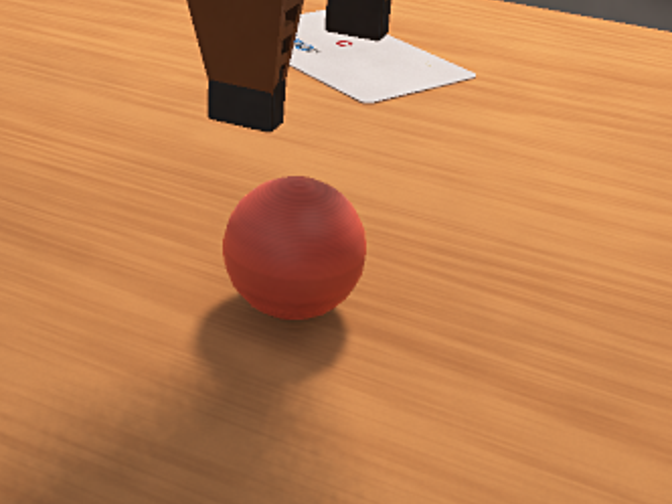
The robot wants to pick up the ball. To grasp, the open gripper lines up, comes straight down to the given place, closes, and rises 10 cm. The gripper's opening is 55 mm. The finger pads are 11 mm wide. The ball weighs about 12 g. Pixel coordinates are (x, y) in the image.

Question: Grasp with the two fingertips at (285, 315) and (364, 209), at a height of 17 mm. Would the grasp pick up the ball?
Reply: Yes
